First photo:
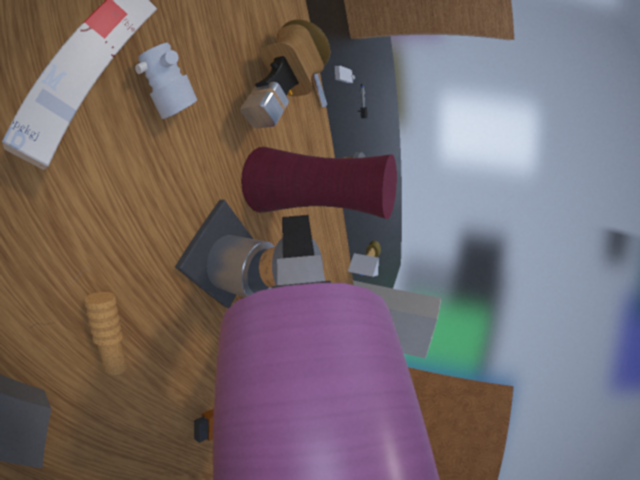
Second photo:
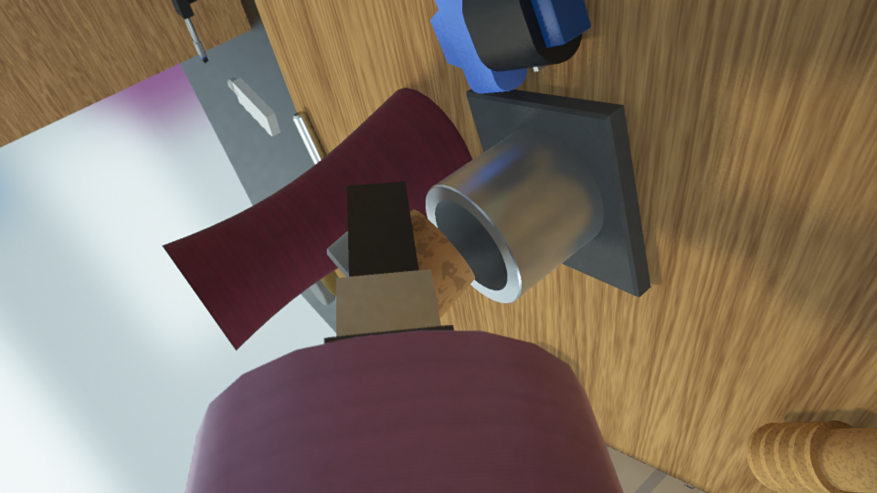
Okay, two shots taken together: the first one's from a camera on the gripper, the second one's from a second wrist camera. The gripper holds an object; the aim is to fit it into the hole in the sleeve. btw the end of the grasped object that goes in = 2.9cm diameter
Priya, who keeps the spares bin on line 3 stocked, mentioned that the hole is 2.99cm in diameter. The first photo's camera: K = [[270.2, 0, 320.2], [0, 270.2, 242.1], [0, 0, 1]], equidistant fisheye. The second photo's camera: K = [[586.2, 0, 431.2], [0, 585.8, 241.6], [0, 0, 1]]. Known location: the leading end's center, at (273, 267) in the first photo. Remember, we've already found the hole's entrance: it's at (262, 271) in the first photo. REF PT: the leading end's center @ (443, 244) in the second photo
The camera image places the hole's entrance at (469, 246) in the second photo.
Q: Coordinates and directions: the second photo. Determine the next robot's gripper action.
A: Swing the object's tail end 6 degrees toward the top of the picture and 13 degrees nearer to the camera, pivoting on its leading end. Move the object 4.7 mm toward the bottom of the picture and 3.1 mm nearer to the camera. Then guide it straight in.
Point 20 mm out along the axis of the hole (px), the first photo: (288, 278)
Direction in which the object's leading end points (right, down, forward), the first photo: [-0.85, 0.09, 0.52]
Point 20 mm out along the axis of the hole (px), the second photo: (413, 287)
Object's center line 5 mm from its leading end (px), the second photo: (430, 256)
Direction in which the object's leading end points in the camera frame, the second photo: [0.74, -0.66, 0.13]
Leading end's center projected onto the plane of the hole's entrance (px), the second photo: (456, 235)
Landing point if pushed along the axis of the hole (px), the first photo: (267, 266)
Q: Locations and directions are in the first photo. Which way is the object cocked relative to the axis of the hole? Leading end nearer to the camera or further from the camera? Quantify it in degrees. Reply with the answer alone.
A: Further, 9 degrees
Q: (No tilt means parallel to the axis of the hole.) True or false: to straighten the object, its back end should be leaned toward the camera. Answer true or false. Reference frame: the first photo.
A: false
